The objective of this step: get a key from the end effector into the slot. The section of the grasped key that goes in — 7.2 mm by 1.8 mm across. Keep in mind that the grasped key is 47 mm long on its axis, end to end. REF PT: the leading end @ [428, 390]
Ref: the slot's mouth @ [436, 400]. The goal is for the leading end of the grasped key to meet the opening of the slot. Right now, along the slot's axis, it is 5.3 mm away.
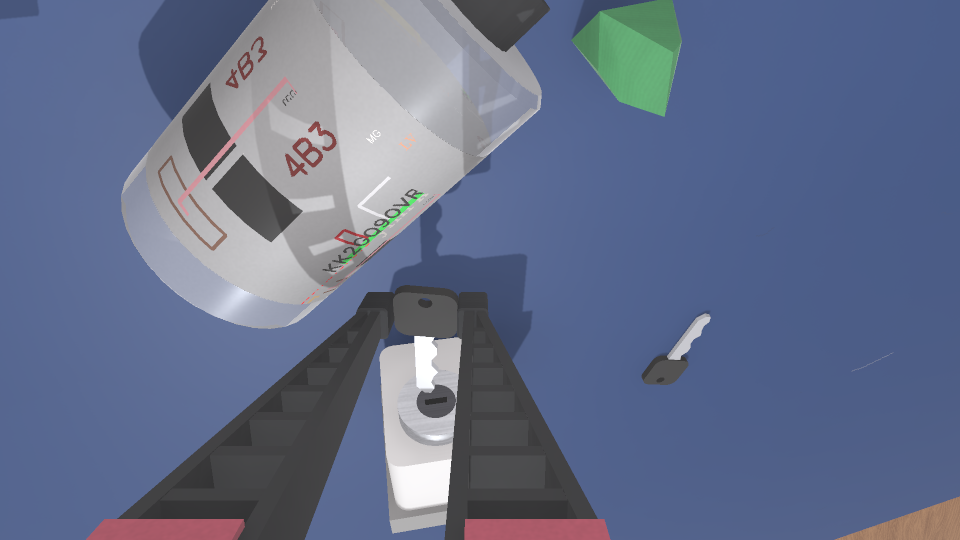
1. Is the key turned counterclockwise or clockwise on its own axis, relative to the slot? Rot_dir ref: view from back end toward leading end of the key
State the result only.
Clockwise
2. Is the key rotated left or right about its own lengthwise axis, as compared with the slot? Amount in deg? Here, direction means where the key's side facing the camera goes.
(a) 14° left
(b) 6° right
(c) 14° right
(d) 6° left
a
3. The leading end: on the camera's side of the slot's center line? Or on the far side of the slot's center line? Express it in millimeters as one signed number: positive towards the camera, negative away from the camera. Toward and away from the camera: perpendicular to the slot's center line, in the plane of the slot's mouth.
-0.9
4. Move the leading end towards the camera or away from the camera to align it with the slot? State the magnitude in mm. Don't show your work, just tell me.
0.9 mm towards
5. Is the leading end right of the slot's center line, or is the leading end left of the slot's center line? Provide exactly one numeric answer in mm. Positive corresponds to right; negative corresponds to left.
-2.4
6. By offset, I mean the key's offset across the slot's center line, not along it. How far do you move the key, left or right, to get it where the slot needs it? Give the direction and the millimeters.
2.4 mm right
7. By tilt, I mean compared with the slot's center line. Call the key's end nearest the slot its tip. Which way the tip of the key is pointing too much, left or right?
It points too much to the left.
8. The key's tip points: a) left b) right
a
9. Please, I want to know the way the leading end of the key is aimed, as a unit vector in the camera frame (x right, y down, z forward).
[-0.05, 0.72, 0.69]
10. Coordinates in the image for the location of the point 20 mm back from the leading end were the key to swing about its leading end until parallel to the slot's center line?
[424, 352]
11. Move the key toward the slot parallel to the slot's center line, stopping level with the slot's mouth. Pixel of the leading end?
[428, 399]
